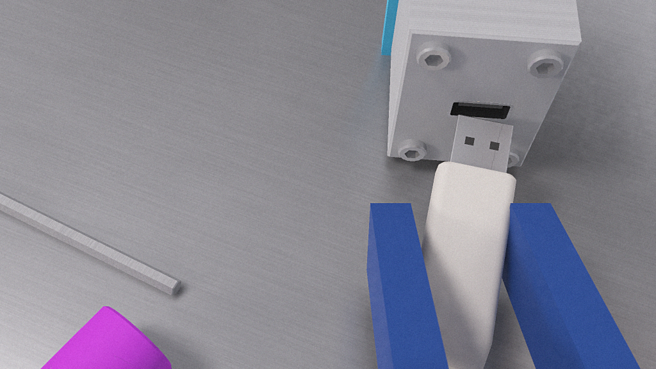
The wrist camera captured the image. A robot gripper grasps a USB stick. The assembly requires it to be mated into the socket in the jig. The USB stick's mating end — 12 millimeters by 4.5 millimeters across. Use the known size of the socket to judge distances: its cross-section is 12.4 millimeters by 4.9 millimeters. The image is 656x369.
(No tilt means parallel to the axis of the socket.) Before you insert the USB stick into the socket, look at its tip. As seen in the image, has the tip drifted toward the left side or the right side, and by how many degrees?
The right side, 10.7 degrees

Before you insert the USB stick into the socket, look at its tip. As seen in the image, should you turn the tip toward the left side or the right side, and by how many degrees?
The left side, 10.7 degrees

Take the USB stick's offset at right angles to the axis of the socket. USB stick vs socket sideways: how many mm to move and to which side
0.7 mm, left

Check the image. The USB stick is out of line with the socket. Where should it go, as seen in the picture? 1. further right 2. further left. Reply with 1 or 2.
2

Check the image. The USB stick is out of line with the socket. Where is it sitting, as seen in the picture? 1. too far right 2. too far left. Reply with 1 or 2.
1

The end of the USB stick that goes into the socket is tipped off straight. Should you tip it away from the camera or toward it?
away

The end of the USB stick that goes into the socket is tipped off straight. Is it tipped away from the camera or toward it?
toward
